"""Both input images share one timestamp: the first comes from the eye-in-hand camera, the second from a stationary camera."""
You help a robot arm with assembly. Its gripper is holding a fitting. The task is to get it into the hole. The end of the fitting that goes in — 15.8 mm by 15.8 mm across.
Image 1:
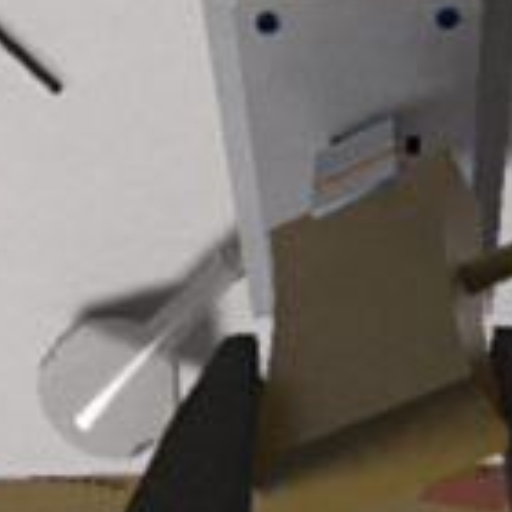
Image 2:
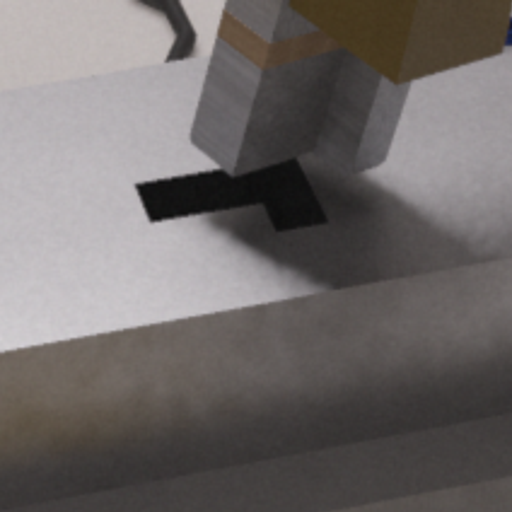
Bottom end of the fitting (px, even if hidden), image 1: (374, 166)
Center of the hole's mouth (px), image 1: (376, 168)
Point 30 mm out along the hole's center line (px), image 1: (377, 293)
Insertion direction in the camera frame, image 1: [0.02, -0.77, 0.64]
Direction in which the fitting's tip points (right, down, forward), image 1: [0.02, -0.58, 0.81]
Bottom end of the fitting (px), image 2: (269, 142)
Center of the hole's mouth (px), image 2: (223, 188)
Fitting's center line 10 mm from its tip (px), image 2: (296, 50)
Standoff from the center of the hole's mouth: 0.42 cm
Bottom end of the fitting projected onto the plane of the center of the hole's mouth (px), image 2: (268, 179)
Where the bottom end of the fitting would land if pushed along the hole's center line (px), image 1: (374, 150)

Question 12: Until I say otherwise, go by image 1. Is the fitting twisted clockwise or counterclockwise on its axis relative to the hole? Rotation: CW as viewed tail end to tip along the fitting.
Counterclockwise

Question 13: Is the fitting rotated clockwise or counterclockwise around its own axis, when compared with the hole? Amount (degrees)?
Counterclockwise, 27 deg

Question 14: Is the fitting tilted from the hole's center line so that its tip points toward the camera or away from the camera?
Away

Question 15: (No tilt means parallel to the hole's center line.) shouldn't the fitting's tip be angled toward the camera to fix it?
yes

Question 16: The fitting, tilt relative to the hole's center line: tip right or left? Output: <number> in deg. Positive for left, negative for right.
0

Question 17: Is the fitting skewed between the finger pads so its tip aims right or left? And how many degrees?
Right, 1 deg

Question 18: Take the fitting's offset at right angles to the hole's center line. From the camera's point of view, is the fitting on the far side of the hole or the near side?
The near side
